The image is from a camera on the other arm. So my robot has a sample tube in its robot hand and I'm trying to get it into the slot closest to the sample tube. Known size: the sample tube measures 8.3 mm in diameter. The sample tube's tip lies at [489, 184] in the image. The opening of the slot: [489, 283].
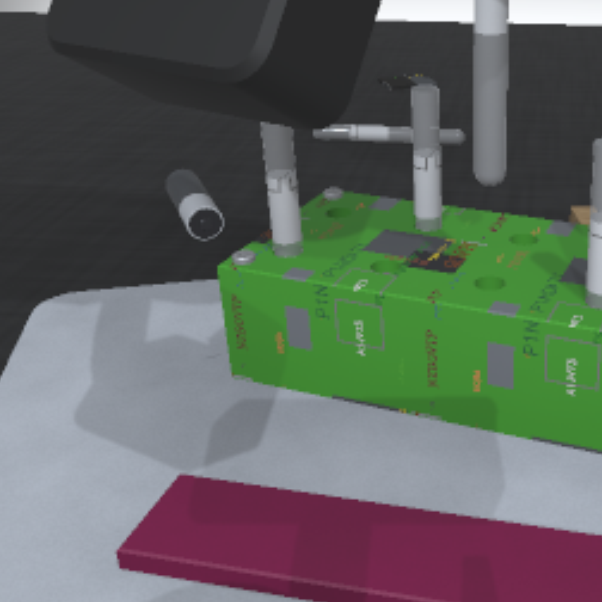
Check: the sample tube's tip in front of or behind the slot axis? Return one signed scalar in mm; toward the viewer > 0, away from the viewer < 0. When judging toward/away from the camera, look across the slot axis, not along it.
-0.2
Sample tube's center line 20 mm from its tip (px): [490, 110]
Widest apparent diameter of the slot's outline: 32 px
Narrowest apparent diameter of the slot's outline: 14 px
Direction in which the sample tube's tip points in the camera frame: [-0.01, 0.91, 0.42]
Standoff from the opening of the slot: 29.1 mm
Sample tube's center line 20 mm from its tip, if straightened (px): [490, 110]
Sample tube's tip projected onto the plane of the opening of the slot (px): [489, 282]
